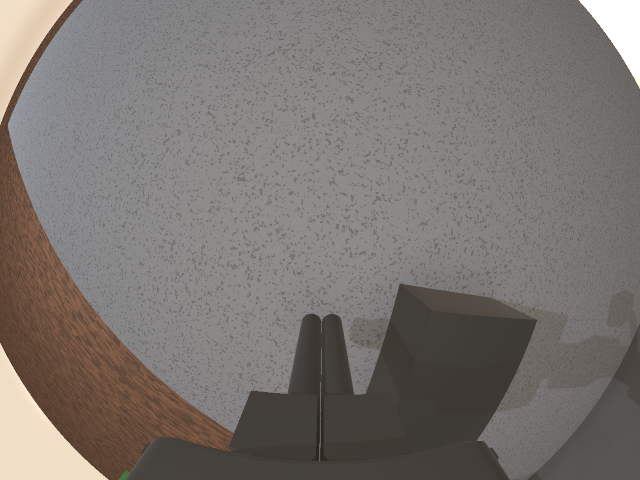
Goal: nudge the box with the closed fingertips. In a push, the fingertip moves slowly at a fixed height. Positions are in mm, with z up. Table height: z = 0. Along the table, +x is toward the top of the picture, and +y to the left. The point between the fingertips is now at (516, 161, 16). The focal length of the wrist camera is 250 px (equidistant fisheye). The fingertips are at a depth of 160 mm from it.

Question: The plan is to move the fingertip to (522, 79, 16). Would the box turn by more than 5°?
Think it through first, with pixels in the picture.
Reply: The push goes from (321, 328) to (436, 314).
In the picture, it goes mostly right.
The center of mass is at (443, 374). Projected to the push's height, it's at (436, 365).
The push's line passes above the center of mass.
Pushing right, above the center of mass, turns it clockwise.
Answer: Yes

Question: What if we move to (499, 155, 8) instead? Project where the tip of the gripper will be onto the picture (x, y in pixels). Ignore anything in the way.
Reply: (329, 344)
